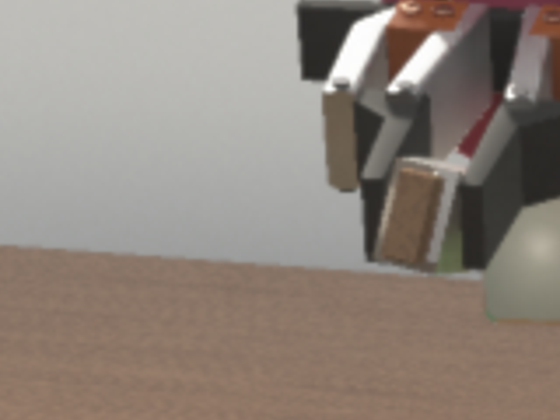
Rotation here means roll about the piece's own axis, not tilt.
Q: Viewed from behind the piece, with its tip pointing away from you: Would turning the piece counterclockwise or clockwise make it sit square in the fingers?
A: clockwise
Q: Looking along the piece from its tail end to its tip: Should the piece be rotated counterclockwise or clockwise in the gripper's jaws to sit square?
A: clockwise
